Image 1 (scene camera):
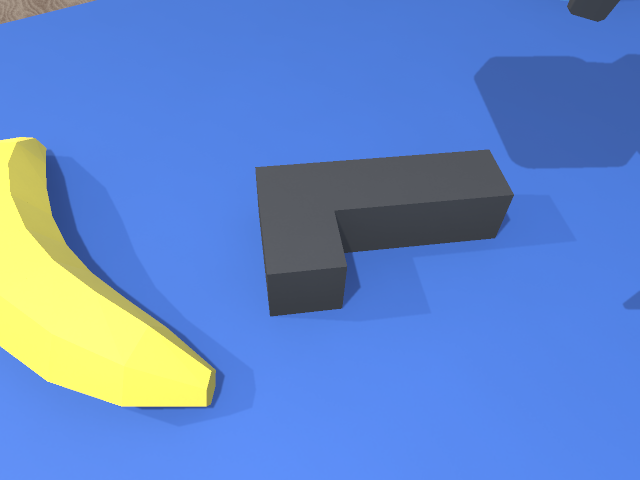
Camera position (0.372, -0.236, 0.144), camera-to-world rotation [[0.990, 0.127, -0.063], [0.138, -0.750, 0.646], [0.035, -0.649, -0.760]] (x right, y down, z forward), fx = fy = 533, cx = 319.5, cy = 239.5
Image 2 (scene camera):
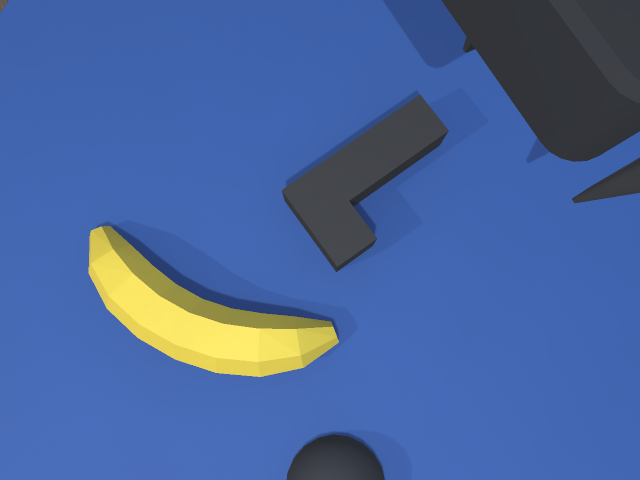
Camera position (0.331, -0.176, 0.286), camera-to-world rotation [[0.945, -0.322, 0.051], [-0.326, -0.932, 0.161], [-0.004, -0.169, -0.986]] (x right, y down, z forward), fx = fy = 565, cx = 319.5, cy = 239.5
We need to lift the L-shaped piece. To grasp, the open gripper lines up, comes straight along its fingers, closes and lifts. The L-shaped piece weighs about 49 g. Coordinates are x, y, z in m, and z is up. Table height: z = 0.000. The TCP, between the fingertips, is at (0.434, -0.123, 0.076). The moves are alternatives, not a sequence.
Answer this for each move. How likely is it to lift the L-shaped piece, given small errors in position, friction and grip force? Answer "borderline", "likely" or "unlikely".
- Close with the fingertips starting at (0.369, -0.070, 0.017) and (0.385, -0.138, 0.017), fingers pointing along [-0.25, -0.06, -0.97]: likely
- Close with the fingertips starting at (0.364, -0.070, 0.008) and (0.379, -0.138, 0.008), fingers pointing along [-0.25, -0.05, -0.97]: likely
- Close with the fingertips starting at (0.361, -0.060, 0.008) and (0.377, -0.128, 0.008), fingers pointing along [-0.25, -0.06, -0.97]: likely
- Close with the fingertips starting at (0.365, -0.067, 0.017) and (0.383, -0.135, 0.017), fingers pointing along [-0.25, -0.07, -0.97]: likely
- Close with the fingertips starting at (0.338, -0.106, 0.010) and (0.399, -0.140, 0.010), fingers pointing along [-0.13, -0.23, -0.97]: unlikely
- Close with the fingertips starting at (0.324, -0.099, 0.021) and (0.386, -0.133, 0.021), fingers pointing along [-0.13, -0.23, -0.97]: borderline
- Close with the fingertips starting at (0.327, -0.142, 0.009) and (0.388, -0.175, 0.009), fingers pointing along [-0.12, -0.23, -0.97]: unlikely
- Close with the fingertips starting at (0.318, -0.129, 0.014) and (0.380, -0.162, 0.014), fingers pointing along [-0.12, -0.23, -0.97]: unlikely
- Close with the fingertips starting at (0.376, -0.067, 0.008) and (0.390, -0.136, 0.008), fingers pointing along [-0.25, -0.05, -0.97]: likely
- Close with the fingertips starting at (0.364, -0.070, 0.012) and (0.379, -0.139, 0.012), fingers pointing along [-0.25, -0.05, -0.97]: likely
